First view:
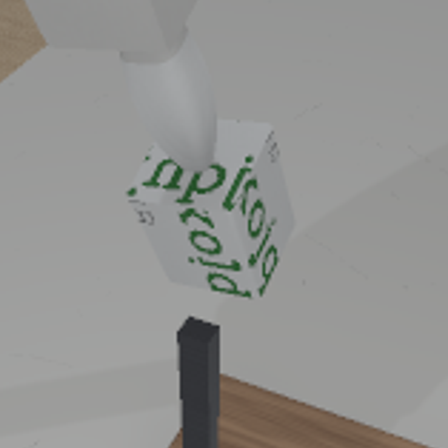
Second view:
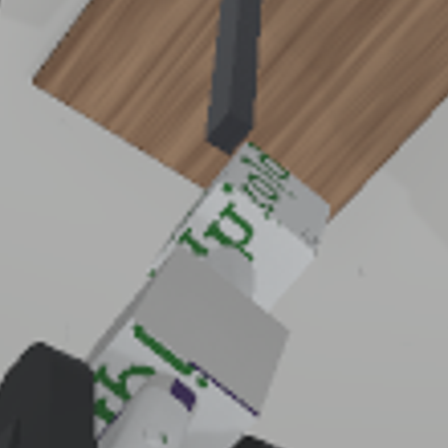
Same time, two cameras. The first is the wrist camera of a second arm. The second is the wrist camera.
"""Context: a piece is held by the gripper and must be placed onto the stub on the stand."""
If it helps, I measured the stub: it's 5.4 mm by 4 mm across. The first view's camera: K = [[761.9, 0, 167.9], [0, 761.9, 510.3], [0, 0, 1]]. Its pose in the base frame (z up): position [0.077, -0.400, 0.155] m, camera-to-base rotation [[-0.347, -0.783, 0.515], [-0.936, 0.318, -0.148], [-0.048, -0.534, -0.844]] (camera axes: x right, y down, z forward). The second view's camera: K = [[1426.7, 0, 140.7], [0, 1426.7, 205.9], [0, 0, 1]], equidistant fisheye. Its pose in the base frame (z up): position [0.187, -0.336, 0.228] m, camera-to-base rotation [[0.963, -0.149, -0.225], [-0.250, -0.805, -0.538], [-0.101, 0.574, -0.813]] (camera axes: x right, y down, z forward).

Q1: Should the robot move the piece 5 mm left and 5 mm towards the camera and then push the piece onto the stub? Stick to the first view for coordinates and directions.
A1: Not yet. Swing the piece's rear end 15° right and 11° away from the camera, pivoting on its leading end. Then make that move, and push it straight on.
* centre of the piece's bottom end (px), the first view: (231, 252)
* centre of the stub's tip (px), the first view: (198, 329)
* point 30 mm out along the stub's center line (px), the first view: (195, 146)
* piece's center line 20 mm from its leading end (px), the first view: (191, 144)
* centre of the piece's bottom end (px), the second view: (254, 217)
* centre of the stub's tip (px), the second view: (229, 134)
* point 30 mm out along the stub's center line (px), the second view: (215, 275)
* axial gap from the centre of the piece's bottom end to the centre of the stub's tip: 11 mm
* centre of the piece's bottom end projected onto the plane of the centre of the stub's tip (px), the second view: (257, 170)
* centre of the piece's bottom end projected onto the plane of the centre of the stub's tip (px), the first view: (229, 307)
